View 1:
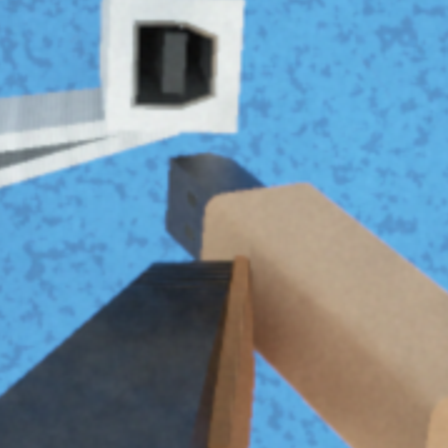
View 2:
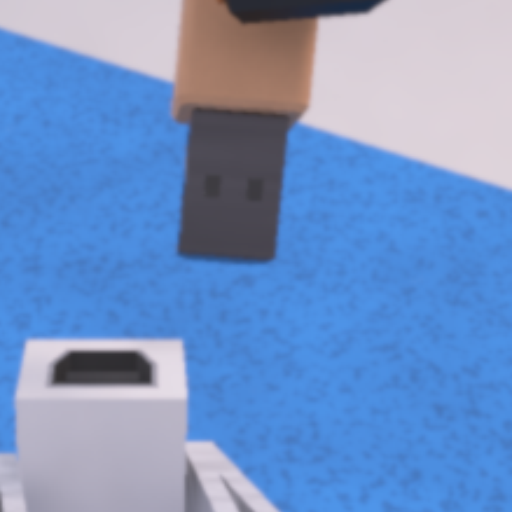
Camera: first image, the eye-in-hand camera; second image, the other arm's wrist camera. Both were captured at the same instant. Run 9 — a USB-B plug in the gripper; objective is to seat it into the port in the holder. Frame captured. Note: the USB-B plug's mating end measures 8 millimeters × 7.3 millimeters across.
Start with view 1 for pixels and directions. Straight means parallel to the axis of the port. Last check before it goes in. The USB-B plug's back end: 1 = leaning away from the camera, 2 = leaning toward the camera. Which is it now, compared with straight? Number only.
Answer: 1

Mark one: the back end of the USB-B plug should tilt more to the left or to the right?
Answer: left

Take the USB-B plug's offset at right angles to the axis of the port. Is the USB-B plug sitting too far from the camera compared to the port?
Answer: Yes

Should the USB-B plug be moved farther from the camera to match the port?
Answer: No

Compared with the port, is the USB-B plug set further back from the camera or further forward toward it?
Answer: Further back
